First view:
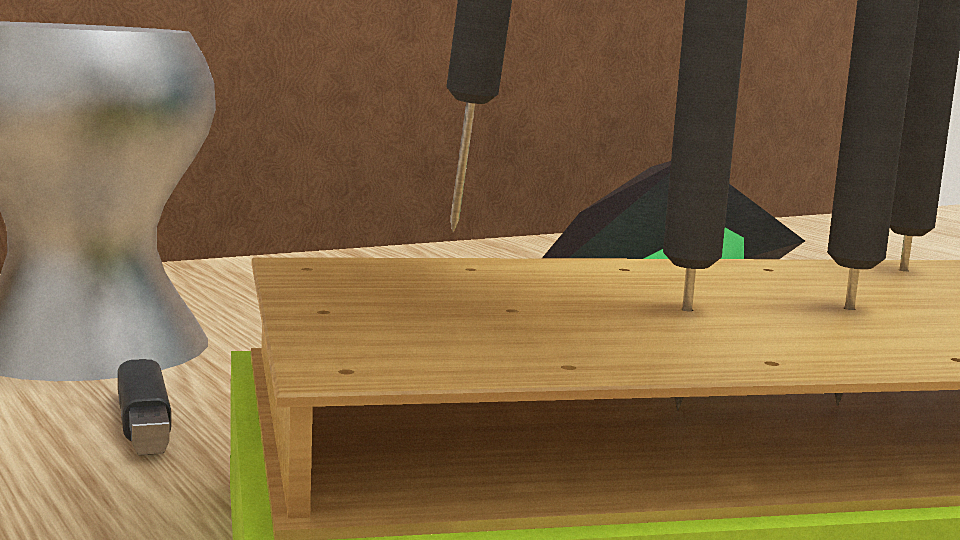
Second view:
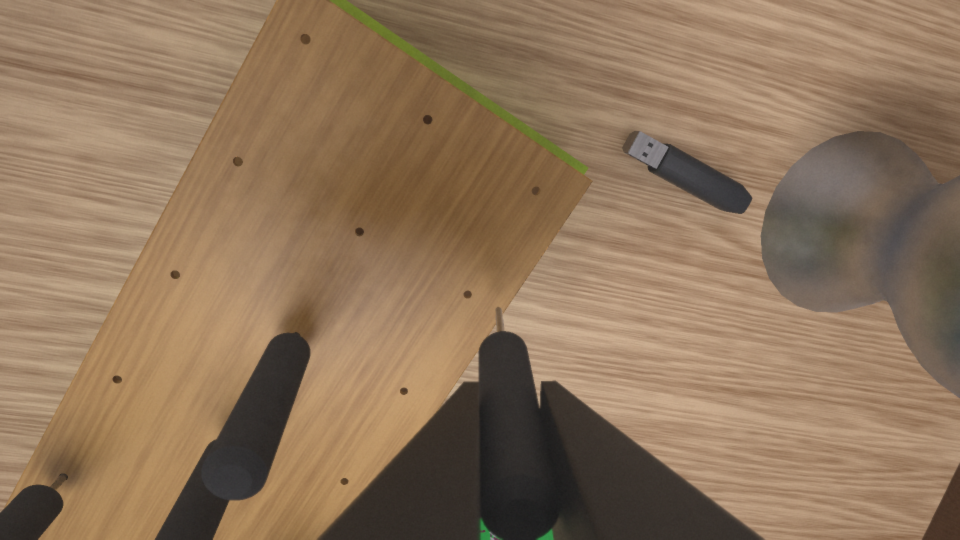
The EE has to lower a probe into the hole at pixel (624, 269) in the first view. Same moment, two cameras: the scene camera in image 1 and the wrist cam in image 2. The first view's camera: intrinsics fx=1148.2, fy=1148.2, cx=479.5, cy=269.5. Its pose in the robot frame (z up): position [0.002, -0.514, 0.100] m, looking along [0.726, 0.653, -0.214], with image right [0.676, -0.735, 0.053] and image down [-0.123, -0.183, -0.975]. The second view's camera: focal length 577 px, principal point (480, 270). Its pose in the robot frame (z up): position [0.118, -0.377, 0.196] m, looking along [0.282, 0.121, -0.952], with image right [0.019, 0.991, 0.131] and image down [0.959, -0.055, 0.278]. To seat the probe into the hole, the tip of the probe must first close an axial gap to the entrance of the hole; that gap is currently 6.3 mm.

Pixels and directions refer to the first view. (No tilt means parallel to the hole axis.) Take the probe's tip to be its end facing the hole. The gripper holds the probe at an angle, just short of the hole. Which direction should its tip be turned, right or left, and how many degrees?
Right, 5 degrees
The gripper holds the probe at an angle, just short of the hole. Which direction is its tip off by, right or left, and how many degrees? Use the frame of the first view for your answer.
Left, 5 degrees
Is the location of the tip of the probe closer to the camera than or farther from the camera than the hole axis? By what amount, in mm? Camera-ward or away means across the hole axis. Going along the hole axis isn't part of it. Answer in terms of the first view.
closer, 3.5 mm
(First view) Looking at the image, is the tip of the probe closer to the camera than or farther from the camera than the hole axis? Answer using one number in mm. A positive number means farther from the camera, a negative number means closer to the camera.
-3.5
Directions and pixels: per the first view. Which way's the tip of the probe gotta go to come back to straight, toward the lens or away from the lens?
Toward
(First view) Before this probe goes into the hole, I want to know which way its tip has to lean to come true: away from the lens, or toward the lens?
Toward the lens
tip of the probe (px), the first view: (452, 232)
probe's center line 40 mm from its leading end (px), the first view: (480, 35)
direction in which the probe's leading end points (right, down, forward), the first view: [-0.14, 0.94, 0.30]
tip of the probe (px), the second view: (498, 307)
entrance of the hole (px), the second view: (403, 391)
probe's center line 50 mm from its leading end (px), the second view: (508, 403)
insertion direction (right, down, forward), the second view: [-0.13, -0.28, 0.95]
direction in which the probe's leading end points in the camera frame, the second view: [-0.01, -0.27, 0.96]
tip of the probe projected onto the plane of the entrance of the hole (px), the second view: (494, 299)
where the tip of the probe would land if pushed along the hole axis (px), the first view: (451, 262)
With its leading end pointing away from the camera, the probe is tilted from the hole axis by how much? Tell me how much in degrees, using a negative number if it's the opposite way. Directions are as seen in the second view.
1
